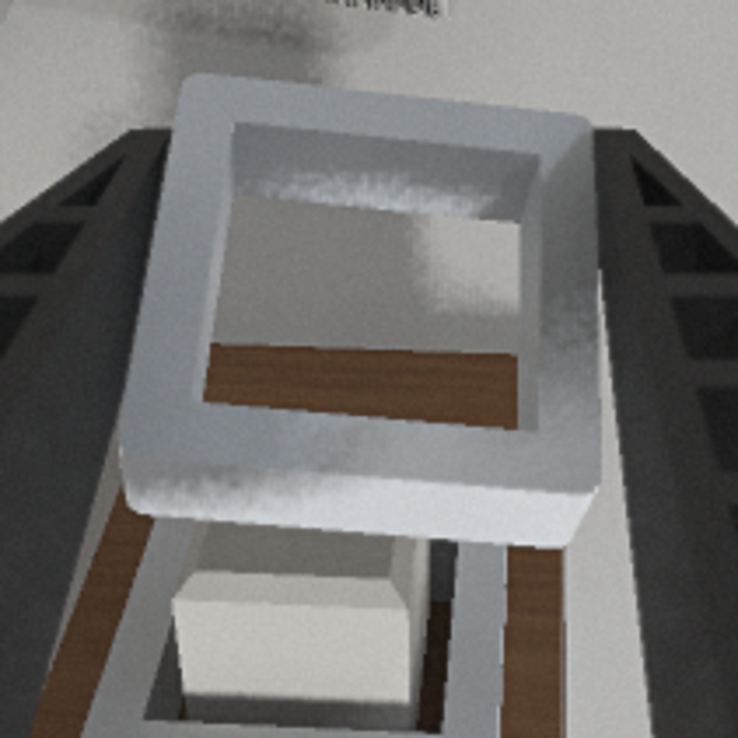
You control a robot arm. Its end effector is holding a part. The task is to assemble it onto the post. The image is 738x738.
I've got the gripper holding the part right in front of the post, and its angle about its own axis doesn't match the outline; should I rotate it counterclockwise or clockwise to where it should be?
Rotate it 3° clockwise.
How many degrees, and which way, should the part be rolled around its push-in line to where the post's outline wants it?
3° clockwise.
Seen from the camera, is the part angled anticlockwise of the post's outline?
Yes
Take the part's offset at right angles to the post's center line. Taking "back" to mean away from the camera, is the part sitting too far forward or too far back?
too far back
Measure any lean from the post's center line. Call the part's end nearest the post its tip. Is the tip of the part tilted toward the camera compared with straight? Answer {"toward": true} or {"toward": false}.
{"toward": false}
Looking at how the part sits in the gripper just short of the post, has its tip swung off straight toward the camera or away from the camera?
Its tip has swung 26° away from the camera.
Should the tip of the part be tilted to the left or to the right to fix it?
The tip should be tilted to the right.
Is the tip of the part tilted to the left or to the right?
The tip is tilted to the left.
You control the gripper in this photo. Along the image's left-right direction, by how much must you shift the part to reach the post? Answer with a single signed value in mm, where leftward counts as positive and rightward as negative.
+7.1 mm
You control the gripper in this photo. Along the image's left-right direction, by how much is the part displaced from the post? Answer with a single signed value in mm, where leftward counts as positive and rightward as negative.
-7.1 mm
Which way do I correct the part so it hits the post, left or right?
left
